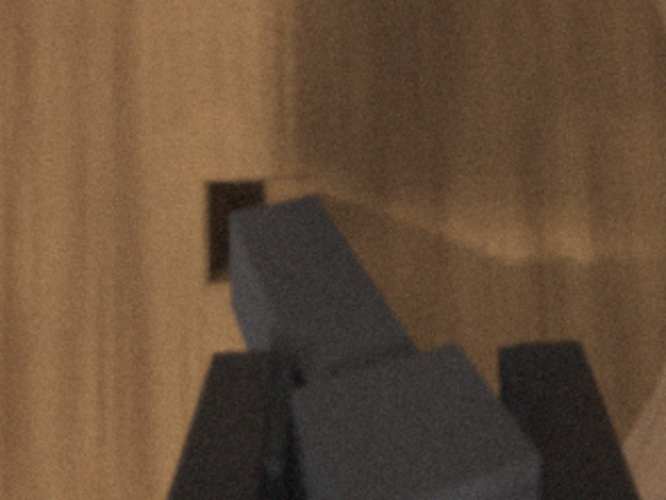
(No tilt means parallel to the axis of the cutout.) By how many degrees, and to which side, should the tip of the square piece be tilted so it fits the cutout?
20.5° to the right

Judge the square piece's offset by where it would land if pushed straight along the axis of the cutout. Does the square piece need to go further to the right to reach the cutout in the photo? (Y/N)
N

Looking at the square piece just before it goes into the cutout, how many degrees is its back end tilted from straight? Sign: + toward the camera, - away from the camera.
+5.6°
